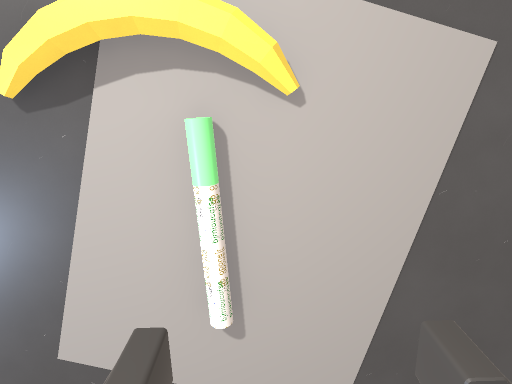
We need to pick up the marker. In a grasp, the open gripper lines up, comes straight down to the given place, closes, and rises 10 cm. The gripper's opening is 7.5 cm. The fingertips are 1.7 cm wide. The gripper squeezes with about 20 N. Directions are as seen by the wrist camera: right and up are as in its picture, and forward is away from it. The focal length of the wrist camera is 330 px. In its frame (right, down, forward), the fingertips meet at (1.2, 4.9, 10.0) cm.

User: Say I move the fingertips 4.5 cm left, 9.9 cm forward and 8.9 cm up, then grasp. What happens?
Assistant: It's held firmly, and lifts cleanly.

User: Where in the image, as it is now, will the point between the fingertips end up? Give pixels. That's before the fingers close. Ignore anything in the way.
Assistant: (201, 124)

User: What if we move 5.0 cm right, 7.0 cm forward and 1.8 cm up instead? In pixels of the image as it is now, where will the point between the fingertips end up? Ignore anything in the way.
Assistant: (373, 251)

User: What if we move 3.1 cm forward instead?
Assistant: (284, 314)

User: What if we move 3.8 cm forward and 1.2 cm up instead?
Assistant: (283, 278)

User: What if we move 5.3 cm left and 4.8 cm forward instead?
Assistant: (163, 299)

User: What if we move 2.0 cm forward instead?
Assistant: (287, 324)
